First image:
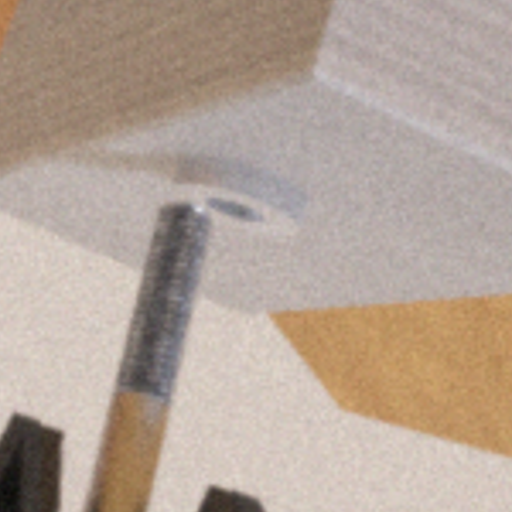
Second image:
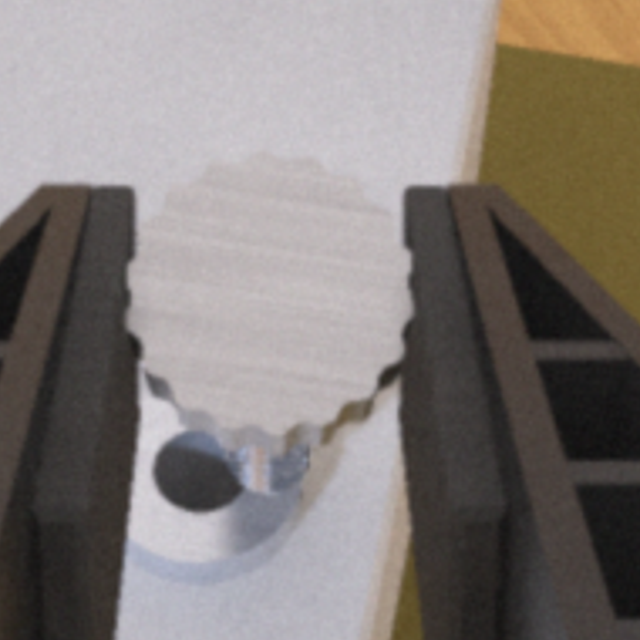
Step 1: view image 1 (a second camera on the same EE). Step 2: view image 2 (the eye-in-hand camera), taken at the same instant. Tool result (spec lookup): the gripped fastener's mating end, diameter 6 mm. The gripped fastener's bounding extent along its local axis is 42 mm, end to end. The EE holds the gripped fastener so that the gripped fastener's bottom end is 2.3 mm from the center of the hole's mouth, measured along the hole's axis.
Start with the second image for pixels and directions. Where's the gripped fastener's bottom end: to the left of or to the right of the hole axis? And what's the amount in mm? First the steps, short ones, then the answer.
Tip at x=269, y=451, hole at x=200, y=470
Gap along the axis ≈ 2.3 mm
Pushed straight in, it lands at x=269, y=468
Its miss has a component of 68.6 px to the right
Scale that way ≈ 14.92 px/mm
Offset = 68.6 / 14.92 = 4.6 mm
Answer: Right, 4.6 mm

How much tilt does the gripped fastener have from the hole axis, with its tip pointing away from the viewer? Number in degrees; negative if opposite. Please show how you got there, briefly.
Tip at x=269, y=451
30 mm back along its center line: x=269, y=346
If it were straight, that would be at x=273, y=183
The difference has a component of 146.0 px toward the viewer
At about 15.12 px/mm, that's 146.0 / 15.12 = 9.7 mm
Its tail end leans asin(9.7 / 30) = 19° that way, so its tip points away from the viewer
Answer: 19

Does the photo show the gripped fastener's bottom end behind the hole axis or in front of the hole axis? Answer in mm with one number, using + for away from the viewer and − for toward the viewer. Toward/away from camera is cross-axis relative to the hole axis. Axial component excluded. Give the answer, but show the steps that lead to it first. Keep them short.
The second image: tip at x=269, y=451, hole at x=200, y=470
The first image: tip at x=185, y=216, hole at x=234, y=210
Let g be the gap along the axis, d the offset away from the second image's camera, and s the offset to the right in the second image
s ≈ 4.6 mm
In the second image it looks 1.1 mm out along the axis: 0.49 g + 0.87 d - 0.03 s = 1.1
In the first image it looks 2.1 mm out along the axis: 0.97 g + 0.23 d - 0.04 s = 2.1
Solving: g = 2.3 mm, d = 0.1 mm
Answer: 0.1
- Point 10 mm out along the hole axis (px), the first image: x=205, y=303
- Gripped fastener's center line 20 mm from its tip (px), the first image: x=143, y=393
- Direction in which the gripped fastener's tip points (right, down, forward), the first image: [0.23, -0.75, 0.63]
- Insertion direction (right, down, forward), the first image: [0.32, -0.88, 0.34]
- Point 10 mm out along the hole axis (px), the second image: x=198, y=393
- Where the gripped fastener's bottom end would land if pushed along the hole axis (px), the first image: x=192, y=194

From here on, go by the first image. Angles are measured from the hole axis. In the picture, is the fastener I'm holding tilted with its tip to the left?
Yes

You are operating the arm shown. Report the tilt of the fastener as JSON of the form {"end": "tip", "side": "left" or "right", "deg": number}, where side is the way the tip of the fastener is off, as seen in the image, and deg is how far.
{"end": "tip", "side": "left", "deg": 4}
